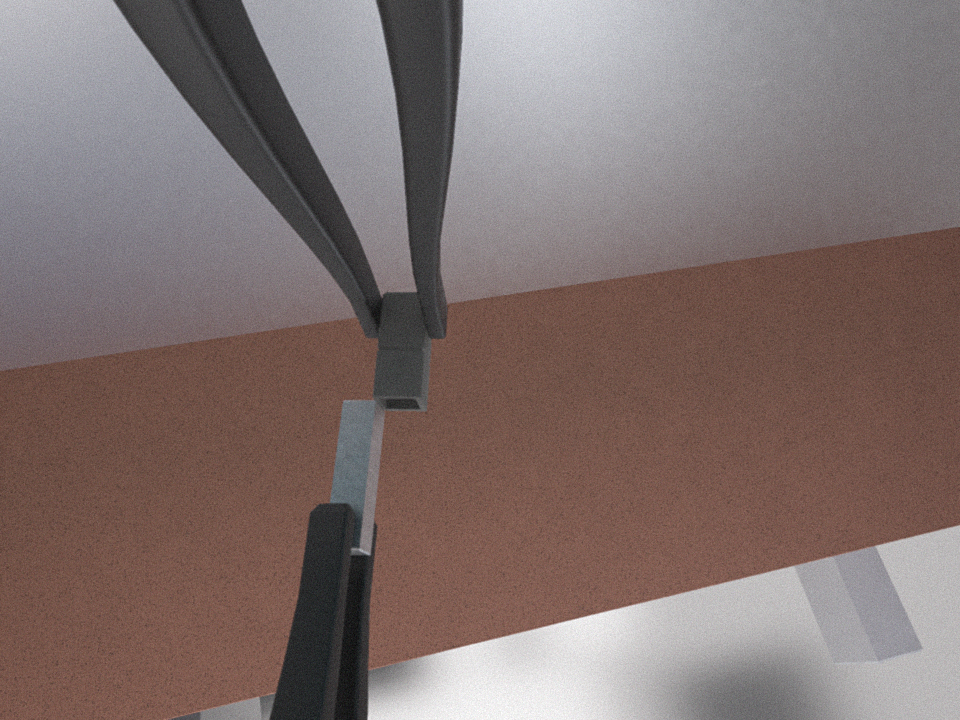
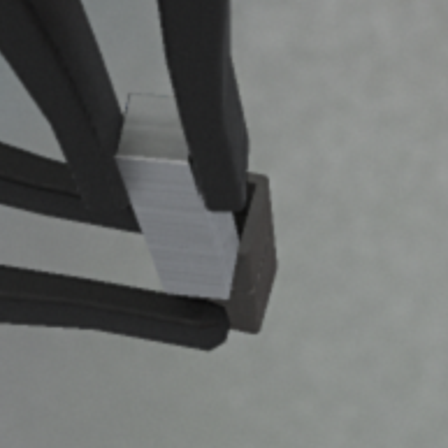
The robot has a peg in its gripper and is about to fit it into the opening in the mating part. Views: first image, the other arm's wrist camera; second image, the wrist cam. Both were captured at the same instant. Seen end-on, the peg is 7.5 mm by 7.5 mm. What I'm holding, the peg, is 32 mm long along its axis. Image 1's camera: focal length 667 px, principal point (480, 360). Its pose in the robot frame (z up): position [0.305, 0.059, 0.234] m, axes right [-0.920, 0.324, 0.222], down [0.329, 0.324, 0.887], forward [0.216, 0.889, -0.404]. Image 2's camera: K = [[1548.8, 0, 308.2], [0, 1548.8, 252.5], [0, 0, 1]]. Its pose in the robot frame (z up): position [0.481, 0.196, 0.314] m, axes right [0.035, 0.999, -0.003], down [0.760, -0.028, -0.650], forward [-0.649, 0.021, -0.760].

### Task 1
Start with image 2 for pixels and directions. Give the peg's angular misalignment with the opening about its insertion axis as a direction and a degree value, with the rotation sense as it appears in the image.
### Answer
anticlockwise 5 deg

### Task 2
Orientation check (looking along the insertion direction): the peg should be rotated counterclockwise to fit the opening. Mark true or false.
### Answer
False

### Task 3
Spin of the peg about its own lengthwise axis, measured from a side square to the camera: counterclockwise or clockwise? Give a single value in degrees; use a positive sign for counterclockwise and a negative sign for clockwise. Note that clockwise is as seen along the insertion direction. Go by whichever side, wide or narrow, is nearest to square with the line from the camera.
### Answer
-26

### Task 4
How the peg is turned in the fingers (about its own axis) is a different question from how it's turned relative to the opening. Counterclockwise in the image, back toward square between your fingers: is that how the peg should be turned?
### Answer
Yes

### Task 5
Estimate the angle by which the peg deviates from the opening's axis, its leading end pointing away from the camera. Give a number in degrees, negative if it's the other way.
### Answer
-1

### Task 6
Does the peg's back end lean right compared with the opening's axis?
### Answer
No

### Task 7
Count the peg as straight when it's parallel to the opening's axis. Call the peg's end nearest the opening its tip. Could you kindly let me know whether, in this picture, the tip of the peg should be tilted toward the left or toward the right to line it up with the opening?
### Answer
The tip should be tilted toward the left.

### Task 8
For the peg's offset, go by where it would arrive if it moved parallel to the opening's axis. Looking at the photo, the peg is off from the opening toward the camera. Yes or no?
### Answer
Yes

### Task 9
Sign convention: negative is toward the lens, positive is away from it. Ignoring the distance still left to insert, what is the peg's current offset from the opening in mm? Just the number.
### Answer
-8
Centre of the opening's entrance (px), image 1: (400, 404)
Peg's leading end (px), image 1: (364, 405)
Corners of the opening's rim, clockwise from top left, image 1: (378, 398), (415, 398), (420, 409), (386, 409)
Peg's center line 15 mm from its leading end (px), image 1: (357, 471)
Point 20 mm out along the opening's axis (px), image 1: (392, 493)
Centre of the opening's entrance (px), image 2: (215, 206)
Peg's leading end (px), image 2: (202, 267)
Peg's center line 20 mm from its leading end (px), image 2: (176, 185)
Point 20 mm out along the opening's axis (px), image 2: (200, 121)
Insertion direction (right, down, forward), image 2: [0.02, 0.43, 0.90]
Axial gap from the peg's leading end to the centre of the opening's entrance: 0 mm
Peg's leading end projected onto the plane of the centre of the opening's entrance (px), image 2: (202, 269)
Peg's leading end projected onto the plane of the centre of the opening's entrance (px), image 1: (364, 404)

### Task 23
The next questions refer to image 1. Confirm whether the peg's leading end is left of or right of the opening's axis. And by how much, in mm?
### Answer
8 mm left

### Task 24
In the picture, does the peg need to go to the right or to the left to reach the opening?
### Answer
It needs to go to the right.

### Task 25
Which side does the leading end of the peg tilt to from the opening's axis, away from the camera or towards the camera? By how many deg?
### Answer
3 deg away

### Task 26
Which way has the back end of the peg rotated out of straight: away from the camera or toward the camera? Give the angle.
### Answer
Toward the camera, 3°
